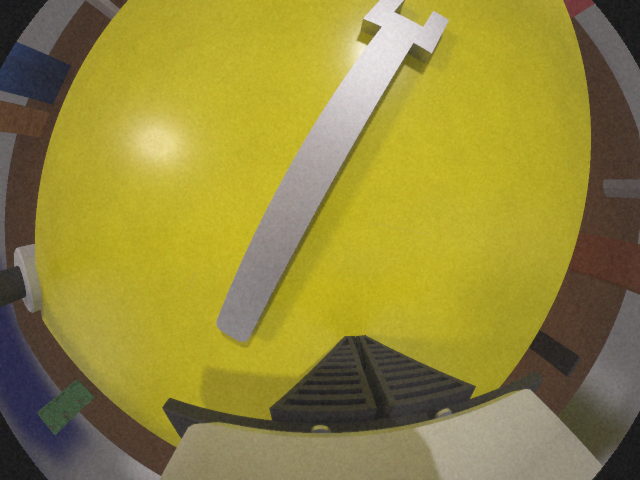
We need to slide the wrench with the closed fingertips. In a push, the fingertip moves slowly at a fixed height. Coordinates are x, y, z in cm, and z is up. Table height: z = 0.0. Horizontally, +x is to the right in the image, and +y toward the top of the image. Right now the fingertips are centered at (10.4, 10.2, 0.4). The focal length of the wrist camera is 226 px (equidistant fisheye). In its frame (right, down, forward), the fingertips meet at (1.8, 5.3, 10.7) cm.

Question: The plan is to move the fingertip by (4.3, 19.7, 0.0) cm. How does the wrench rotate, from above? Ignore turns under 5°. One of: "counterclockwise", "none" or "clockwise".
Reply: counterclockwise

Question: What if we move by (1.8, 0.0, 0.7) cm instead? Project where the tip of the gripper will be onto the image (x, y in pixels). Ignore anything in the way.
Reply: (391, 347)

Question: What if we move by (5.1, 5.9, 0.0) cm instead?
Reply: (457, 228)
